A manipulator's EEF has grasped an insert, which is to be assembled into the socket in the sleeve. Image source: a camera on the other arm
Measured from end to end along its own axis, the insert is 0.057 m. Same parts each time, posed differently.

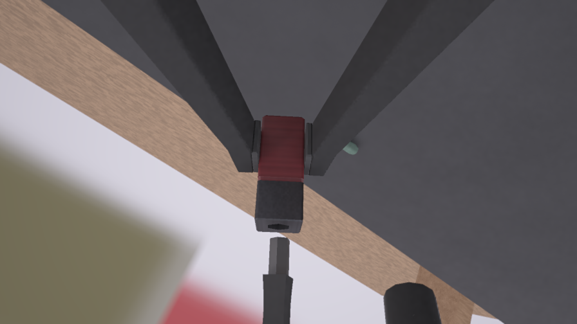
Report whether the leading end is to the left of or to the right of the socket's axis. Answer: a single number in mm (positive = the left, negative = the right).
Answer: -1

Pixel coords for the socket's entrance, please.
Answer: (278, 226)

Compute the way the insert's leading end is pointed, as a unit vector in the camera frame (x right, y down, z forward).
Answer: [0.02, -0.91, 0.42]

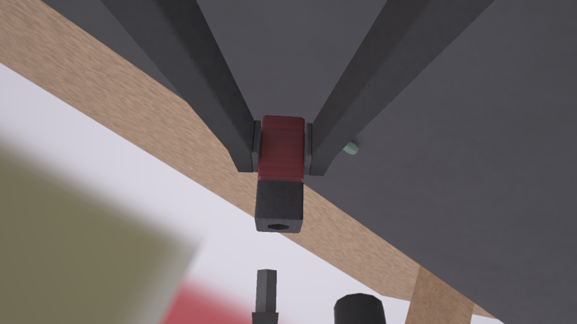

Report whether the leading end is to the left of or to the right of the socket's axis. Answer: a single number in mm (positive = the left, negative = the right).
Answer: 3

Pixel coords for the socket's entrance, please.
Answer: (278, 226)

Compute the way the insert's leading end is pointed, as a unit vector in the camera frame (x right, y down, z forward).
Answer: [0.01, -0.89, 0.45]

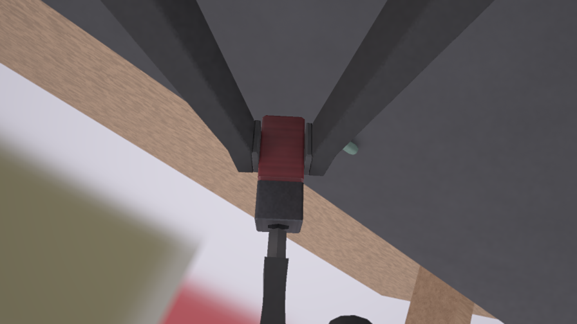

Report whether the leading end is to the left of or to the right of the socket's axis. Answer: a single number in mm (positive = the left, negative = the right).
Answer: 0

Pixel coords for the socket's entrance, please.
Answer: (278, 226)

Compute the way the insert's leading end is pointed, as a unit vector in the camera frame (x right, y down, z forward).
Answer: [0.02, -0.72, 0.70]

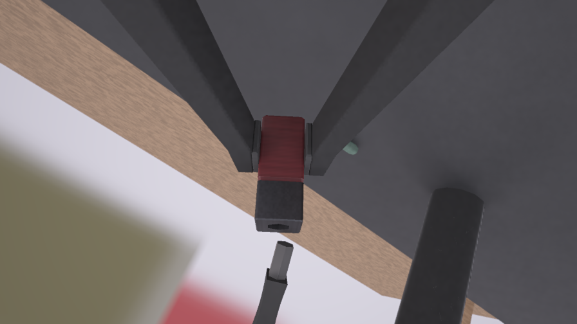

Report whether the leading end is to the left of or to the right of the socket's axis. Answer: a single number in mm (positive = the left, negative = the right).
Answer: -3

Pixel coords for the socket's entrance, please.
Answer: (278, 226)

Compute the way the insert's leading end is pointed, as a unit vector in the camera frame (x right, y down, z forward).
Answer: [0.26, -0.96, -0.06]

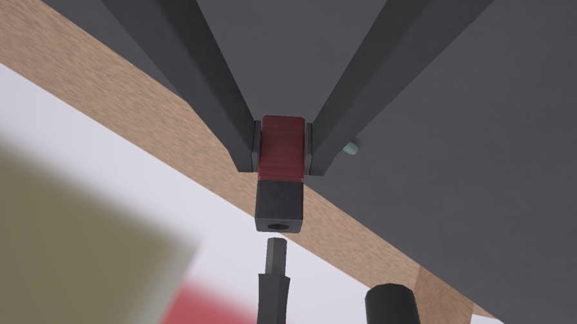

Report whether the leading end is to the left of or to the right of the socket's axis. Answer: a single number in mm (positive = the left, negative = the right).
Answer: 0

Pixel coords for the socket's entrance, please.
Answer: (278, 226)

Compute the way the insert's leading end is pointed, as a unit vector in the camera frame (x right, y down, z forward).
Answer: [0.05, -0.91, 0.41]

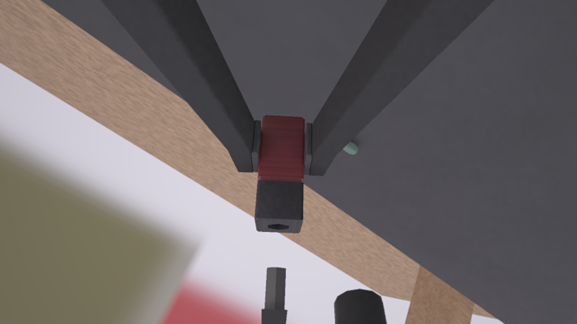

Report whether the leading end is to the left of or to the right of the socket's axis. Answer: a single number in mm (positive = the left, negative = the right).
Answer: 0

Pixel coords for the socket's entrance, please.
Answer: (278, 226)

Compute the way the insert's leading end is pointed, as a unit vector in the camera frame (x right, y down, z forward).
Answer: [0.03, -0.91, 0.42]

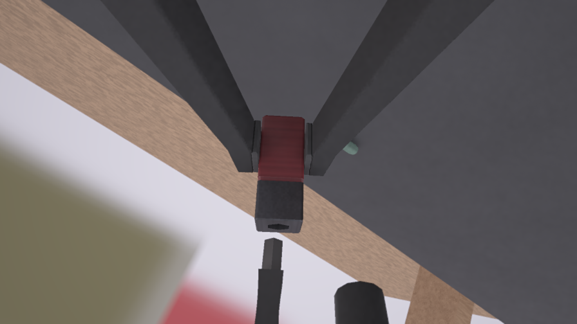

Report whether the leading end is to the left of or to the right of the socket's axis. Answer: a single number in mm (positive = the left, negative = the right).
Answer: 1

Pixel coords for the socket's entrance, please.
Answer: (278, 226)

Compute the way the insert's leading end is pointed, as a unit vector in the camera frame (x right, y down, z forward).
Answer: [0.04, -0.73, 0.68]

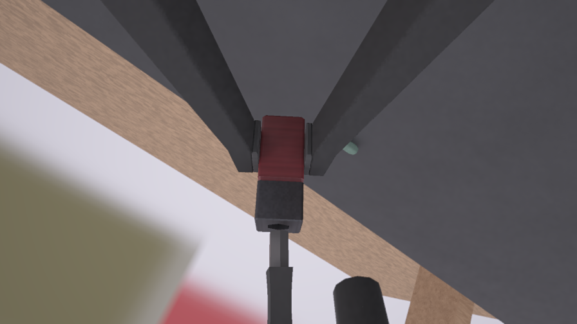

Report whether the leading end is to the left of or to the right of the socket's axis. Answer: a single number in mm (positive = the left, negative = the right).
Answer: 0

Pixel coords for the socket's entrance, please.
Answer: (278, 226)

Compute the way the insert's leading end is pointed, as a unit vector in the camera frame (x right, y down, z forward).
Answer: [-0.02, -0.91, 0.42]
